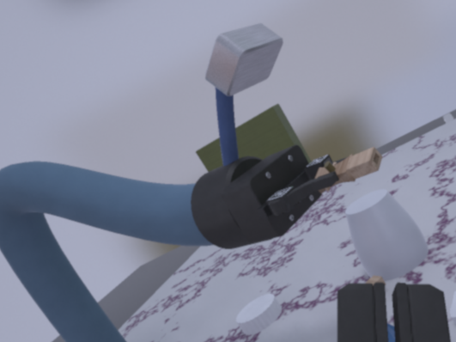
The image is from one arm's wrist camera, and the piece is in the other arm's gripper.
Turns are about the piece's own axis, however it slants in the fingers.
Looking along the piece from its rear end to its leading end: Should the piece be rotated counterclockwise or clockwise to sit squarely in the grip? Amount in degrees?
Counterclockwise, 21 degrees
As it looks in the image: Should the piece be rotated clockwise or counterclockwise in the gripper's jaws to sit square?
Clockwise
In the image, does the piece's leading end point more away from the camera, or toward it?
Toward
